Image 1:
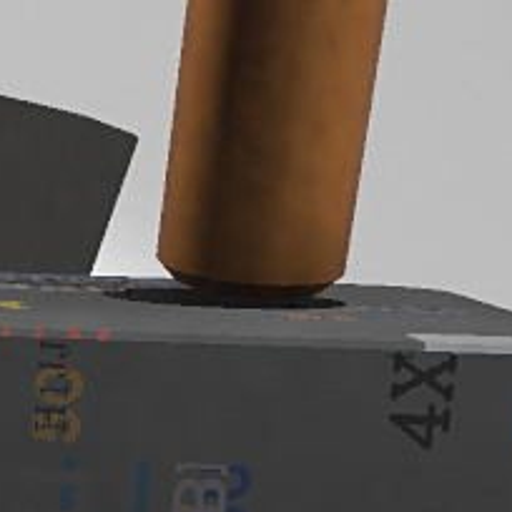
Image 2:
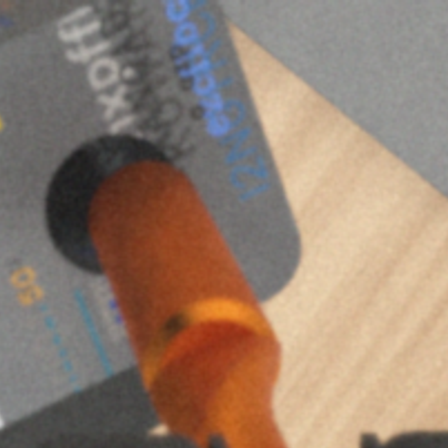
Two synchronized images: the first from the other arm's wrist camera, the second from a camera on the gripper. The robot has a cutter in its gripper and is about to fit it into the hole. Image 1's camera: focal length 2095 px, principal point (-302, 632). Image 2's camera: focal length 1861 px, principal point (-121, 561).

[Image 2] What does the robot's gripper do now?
Tilt the cutter's back end 8° right and 5° up in the image, pivoting on its leading end. Move the cutter 2.4 mm left. Then push it straight in.
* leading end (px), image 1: (247, 281)
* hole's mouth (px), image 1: (222, 298)
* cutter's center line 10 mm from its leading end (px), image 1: (275, 80)
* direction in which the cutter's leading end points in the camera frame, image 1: [-0.04, 0.92, 0.39]
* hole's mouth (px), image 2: (114, 205)
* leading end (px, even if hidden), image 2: (143, 212)
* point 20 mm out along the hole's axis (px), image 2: (185, 264)
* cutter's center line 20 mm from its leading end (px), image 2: (180, 295)
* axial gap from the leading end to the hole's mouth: 0.7 mm
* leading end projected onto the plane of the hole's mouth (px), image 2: (141, 211)
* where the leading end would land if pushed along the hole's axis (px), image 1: (245, 296)
